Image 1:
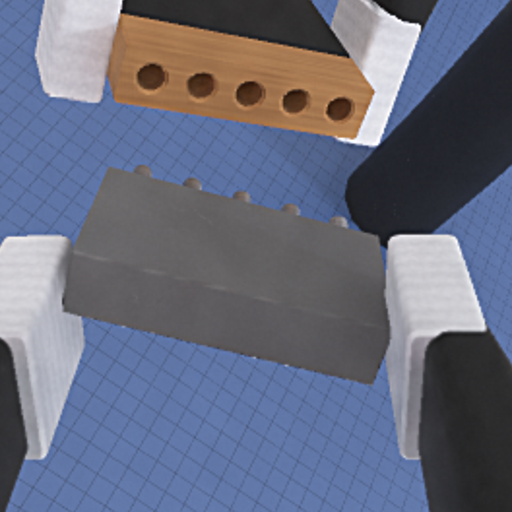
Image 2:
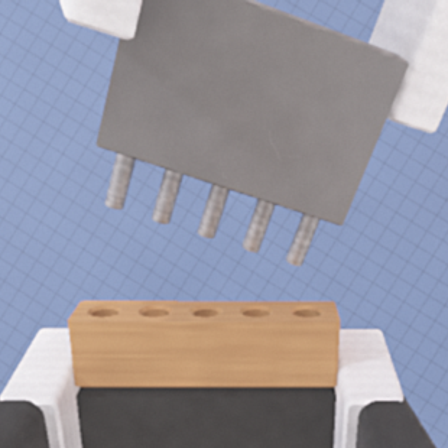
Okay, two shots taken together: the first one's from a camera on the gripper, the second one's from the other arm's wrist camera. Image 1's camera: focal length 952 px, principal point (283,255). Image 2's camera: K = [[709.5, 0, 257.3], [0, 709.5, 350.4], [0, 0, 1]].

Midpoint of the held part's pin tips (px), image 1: (241,199)
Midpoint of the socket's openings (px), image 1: (249,95)
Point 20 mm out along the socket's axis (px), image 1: (283,163)
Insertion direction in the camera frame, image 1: [-0.27, -0.61, 0.75]
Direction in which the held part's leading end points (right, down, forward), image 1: [0.01, -0.47, 0.88]
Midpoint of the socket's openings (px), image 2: (205,311)
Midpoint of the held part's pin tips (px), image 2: (206,234)
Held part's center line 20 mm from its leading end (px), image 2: (242,120)
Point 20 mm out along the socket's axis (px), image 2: (202,183)
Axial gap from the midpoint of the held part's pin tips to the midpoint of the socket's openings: 0.009 m
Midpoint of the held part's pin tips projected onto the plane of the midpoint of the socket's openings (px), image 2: (207,284)
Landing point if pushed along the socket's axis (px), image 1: (228,169)
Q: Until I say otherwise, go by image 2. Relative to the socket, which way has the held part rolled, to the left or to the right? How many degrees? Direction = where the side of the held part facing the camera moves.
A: 1.6° right
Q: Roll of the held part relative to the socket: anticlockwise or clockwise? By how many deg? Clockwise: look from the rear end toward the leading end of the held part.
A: 1.6° anticlockwise
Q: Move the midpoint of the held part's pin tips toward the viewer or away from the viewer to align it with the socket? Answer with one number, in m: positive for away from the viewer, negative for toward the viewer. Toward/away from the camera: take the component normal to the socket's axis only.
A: -0.014
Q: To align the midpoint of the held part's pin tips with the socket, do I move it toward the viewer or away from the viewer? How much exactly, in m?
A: 0.014 m toward
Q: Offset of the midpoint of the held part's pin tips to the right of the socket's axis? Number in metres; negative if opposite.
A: 0.000
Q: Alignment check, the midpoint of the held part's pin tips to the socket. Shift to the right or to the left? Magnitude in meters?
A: 0.000 m
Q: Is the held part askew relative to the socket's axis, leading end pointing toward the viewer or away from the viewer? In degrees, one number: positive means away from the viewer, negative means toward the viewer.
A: 7.3
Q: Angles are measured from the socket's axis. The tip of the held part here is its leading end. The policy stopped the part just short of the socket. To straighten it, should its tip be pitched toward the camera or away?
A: Its tip should be pitched toward the camera.
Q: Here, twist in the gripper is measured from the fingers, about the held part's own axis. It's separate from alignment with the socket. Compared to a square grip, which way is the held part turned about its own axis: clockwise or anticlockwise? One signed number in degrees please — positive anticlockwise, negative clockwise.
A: -16.2
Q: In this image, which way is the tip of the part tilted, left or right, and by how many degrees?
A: Left, 18.1 degrees
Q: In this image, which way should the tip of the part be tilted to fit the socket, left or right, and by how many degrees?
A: Right, 18.1 degrees
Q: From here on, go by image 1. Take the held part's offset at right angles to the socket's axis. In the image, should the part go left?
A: No
